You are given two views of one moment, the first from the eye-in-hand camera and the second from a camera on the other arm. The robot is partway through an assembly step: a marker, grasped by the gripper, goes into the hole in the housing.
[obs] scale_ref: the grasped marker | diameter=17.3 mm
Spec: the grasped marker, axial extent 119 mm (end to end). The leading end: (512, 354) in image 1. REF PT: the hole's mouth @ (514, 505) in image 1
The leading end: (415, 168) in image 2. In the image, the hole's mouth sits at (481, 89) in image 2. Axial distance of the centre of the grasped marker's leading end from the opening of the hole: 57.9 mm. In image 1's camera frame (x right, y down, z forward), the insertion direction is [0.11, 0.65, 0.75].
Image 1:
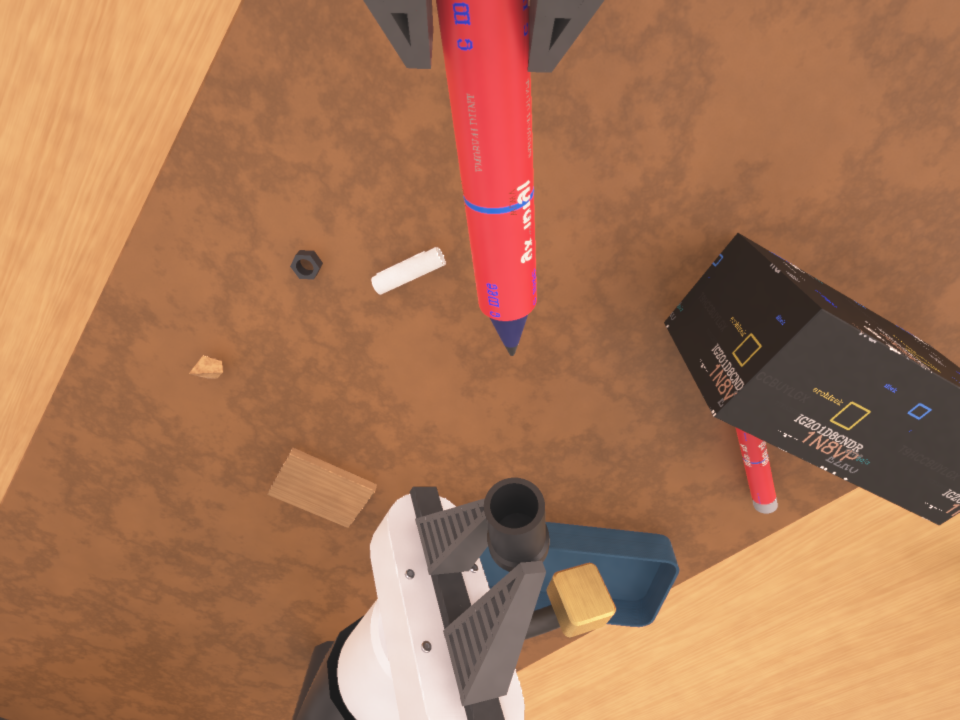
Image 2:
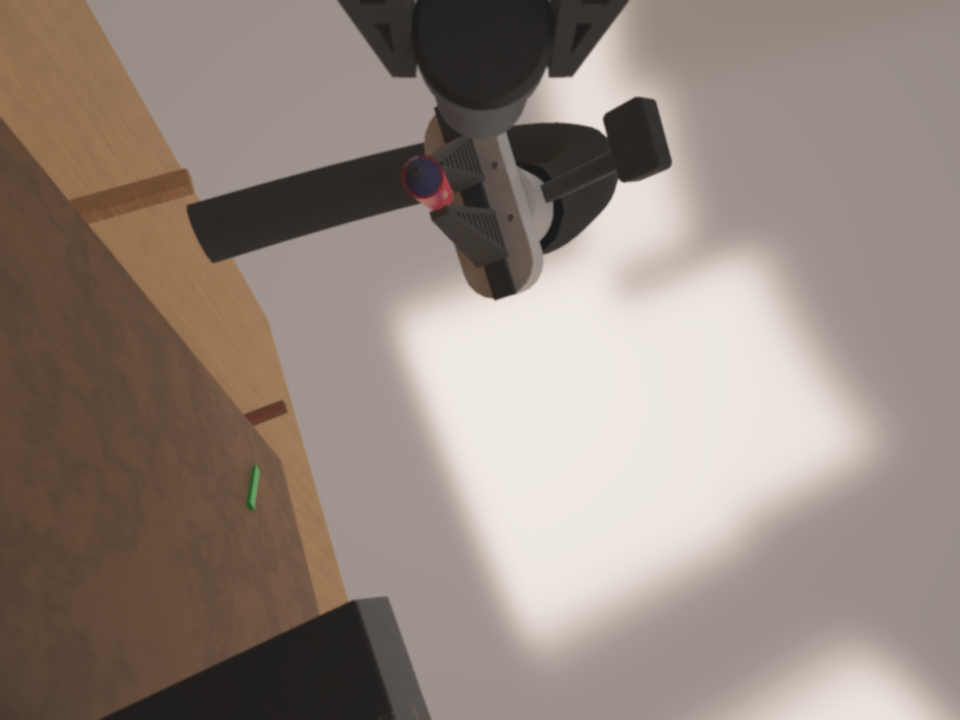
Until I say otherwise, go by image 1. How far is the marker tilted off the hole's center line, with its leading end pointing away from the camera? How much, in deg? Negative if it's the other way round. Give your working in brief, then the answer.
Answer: If it were straight, the marker would be seen about 42° from end-on
It's seen about 42° from end-on
Its tail end leans 42 - 42 = 0°
So: 0
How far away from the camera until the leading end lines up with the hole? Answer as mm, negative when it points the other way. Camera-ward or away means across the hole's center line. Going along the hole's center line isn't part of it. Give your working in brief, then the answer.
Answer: Image 1: leading end at (512, 354), hole at (514, 505)
Image 2: leading end at (415, 168), hole at (481, 89)
Let g be the gap along the axis, d the offset away from image 1's camera, and s the offset to the right in image 1
s ≈ 4.6 mm
In image 1 it looks 47.9 mm out along the axis: 0.43 g + 0.9 d - 0.02 s = 47.9
In image 2 it looks -23.0 mm across the axis (right is positive): -0.96 d + 0.29 s = -23.0
Solving: g = 58.6 mm, d = 25.3 mm
So: -25.3
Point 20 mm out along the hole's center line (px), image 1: (511, 479)
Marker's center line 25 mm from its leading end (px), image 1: (507, 297)
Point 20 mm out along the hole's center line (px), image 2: (480, 109)
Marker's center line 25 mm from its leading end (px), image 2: (422, 177)
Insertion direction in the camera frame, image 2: [0.00, 0.22, -0.98]
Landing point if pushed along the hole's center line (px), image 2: (390, 137)
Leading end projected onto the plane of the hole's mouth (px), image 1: (519, 446)
